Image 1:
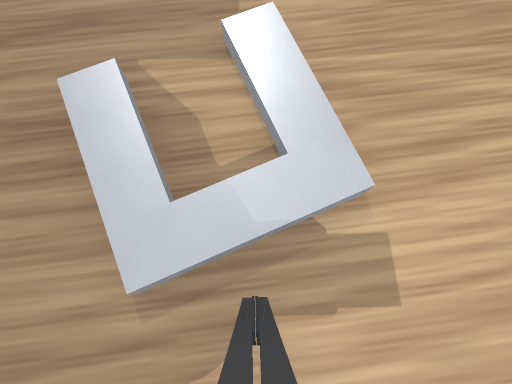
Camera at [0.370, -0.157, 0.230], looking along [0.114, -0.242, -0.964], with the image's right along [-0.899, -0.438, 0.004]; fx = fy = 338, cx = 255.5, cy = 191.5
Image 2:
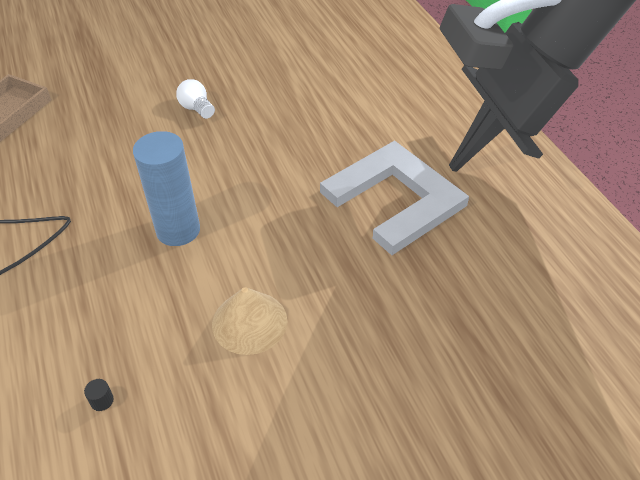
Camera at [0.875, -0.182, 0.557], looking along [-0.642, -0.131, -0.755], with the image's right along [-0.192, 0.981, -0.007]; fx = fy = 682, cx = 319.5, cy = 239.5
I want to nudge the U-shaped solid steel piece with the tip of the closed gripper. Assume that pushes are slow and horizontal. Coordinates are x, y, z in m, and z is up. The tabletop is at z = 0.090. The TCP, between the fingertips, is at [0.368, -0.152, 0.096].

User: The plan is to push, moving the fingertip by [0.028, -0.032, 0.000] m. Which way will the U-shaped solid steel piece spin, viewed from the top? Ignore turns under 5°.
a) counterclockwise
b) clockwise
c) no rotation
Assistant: c
